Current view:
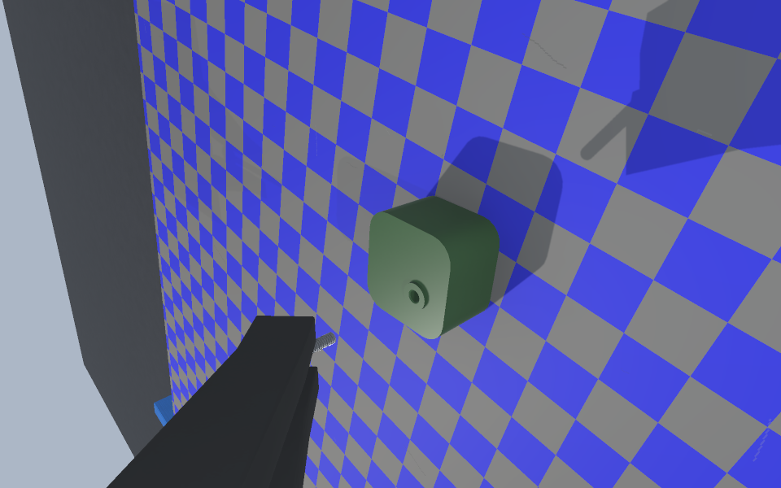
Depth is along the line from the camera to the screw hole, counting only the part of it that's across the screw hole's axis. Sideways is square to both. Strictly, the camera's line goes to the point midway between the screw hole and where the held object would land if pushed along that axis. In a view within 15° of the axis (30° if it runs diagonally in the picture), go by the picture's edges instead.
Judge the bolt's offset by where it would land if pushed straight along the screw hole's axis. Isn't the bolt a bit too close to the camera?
No

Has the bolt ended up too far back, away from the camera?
Yes
